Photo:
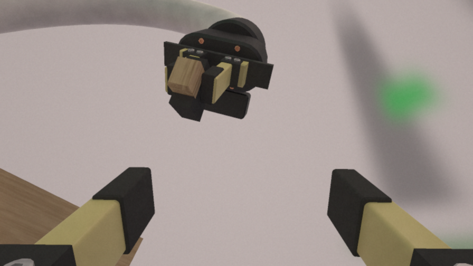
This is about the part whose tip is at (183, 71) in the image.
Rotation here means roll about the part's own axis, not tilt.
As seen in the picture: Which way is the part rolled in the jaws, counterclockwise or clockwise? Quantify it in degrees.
0°
